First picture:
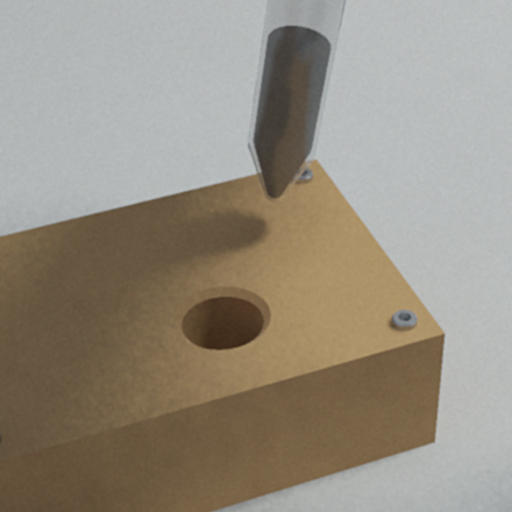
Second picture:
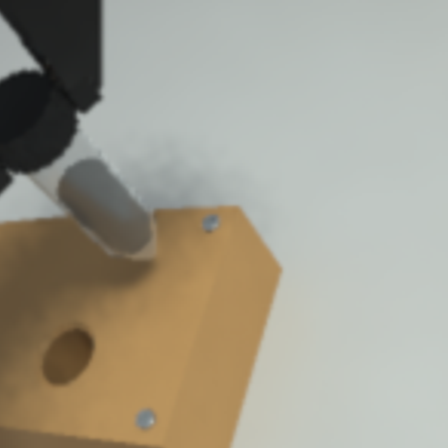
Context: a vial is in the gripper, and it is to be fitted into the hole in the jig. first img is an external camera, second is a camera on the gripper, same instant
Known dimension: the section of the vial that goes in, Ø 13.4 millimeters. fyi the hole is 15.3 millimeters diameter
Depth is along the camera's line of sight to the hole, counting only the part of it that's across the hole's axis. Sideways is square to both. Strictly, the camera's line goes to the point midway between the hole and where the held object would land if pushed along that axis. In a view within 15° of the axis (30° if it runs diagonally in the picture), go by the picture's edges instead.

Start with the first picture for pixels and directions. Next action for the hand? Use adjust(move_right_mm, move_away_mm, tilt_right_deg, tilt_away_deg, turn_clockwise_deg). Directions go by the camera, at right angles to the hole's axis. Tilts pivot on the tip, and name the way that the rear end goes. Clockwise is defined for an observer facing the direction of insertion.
adjust(-11.5, -29.3, -10, 4, 0)
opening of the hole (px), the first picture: (222, 317)
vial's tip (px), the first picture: (273, 197)
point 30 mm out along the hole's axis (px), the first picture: (208, 177)
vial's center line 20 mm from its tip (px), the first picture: (288, 110)
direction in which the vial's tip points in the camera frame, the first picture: [-0.14, 0.63, 0.76]
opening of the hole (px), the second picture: (64, 354)
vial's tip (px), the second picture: (149, 253)
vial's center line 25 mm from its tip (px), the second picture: (101, 202)
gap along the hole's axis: 5.5 mm
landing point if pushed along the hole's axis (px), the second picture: (160, 265)
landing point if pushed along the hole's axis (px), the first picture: (274, 219)
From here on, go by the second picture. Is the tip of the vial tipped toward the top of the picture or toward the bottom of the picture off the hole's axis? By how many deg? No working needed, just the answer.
up, 2 deg
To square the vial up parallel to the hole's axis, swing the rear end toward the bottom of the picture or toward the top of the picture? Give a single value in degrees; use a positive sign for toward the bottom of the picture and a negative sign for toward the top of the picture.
-2
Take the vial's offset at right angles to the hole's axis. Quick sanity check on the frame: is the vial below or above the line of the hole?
Above
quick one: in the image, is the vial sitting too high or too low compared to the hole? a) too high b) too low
a
